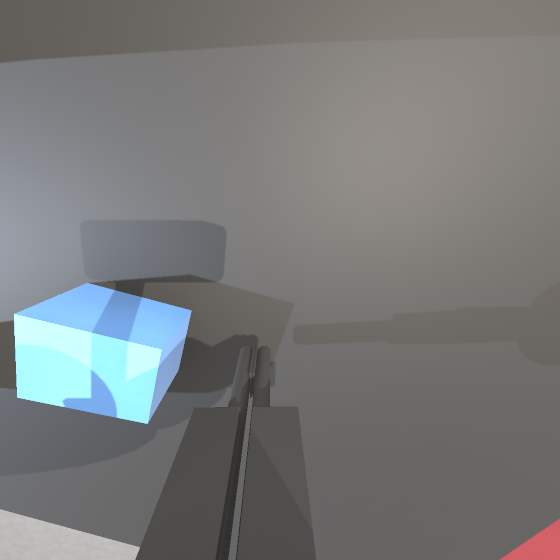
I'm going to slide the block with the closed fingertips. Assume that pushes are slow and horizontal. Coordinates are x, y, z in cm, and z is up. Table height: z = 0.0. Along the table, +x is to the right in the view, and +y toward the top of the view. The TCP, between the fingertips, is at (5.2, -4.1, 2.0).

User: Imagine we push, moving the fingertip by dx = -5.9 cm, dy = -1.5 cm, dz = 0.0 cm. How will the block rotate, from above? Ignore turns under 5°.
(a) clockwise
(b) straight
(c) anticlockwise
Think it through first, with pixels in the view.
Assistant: The push goes from (255, 356) to (157, 378).
In the view, it goes mostly left.
The center of mass is at (115, 348).
The push's line passes below the center of mass.
Pushing left, below the center of mass, turns it clockwise.
Answer: a

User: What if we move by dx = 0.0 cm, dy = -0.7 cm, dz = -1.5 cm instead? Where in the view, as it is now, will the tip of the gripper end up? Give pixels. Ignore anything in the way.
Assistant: (257, 351)

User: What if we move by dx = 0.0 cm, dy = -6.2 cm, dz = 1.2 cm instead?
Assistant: (257, 453)

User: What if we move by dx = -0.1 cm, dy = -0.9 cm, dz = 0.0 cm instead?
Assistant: (254, 369)
